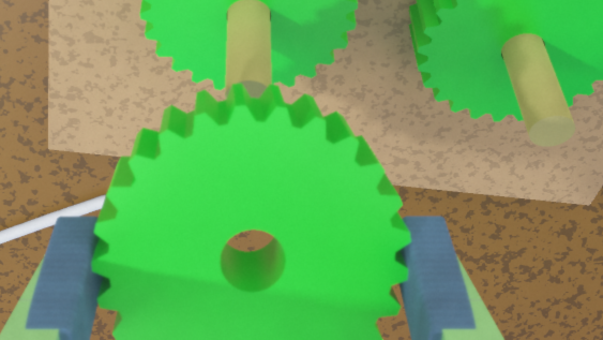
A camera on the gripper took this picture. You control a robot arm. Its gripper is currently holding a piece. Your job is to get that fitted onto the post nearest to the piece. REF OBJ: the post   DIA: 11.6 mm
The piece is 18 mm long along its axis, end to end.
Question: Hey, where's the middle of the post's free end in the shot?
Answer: (248, 97)
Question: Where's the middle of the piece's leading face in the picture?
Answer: (248, 223)
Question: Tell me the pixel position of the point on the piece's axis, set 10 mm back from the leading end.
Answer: (250, 242)
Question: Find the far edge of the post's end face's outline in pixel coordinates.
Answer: (248, 113)
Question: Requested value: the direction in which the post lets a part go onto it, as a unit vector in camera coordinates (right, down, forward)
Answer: [0.00, -0.66, 0.75]
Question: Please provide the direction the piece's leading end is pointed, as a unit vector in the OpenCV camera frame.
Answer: [-0.05, -0.16, 0.99]
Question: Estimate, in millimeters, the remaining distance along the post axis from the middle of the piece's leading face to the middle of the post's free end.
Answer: 40.7 mm
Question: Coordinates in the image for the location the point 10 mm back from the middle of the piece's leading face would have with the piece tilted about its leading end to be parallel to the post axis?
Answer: (248, 265)
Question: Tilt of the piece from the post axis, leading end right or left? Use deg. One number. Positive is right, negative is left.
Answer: -3
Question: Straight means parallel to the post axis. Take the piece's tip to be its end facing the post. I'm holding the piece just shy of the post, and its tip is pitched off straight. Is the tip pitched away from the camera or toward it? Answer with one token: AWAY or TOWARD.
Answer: AWAY
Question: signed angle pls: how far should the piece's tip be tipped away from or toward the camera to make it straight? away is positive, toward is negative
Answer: -32°
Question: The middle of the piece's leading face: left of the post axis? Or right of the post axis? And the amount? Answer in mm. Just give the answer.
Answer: 0.0 mm
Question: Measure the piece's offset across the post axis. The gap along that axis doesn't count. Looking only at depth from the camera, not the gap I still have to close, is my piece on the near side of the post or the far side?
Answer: It's on the near side.
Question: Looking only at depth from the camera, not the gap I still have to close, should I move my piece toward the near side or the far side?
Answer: Toward the far side.
